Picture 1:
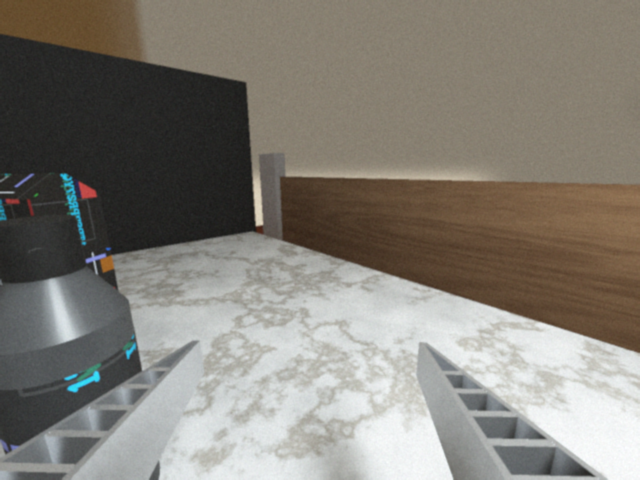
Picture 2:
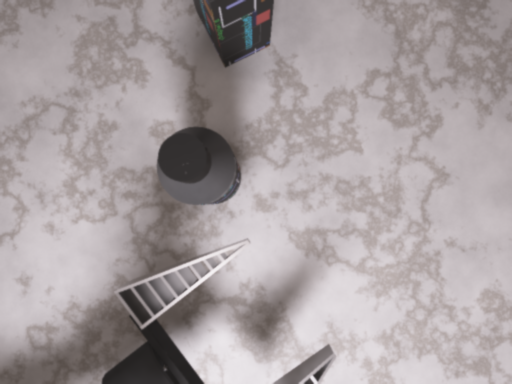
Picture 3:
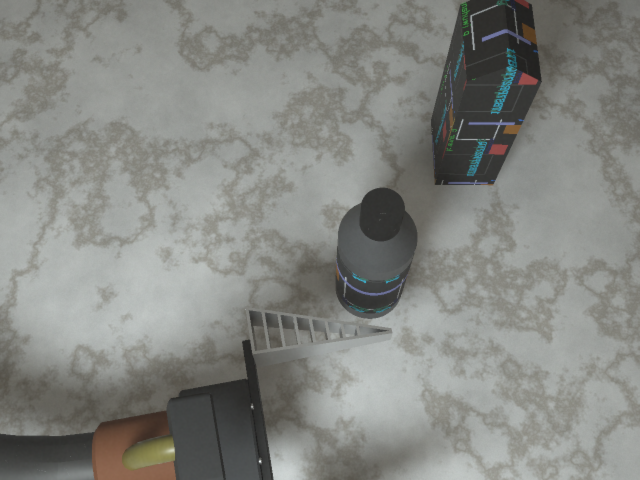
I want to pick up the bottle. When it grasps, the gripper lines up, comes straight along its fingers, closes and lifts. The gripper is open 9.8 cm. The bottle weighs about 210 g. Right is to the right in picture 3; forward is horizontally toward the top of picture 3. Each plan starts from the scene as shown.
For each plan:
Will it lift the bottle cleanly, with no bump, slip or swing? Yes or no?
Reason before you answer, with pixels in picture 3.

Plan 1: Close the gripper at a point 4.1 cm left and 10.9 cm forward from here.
Open fingertips: (330, 191) and (357, 318)
Their height above the table: 9.1 cm
Way in: clear.
The fingers overlap it by 0.4 cm from their tips.
They meet a corner or a slope.
That's too steep for friction to hold.
Answer: No

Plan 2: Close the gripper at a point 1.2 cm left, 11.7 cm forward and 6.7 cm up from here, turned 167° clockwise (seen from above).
Open fingertips: (360, 140) and (426, 269)
Their height above the table: 15.8 cm
Way in: a finger hits the carton at (539, 69).
Answer: No
